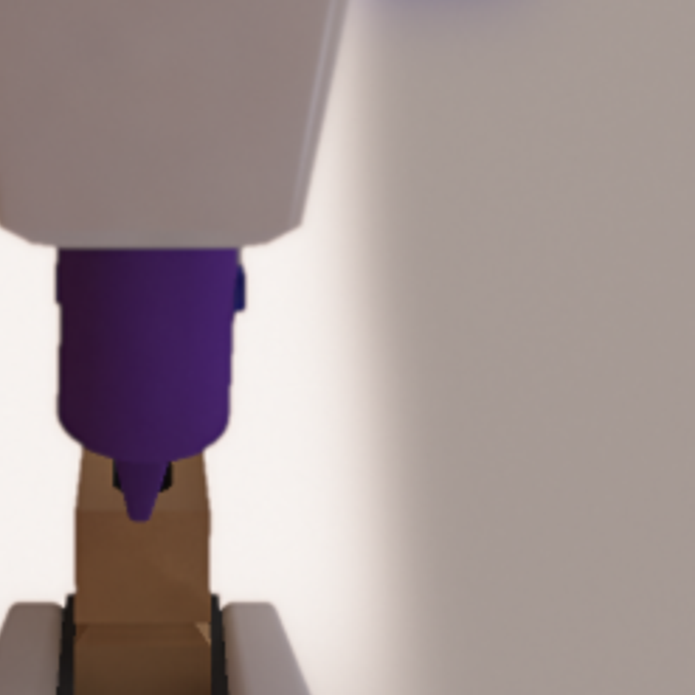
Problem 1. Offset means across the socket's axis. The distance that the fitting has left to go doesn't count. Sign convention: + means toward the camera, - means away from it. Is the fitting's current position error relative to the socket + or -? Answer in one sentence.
The error is +.

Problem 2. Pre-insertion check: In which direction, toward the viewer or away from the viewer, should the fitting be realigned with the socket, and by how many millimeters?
Away from the viewer, 8.8 mm

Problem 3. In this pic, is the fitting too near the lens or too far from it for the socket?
Too near

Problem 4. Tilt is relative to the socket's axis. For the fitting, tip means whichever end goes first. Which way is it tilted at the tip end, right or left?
left
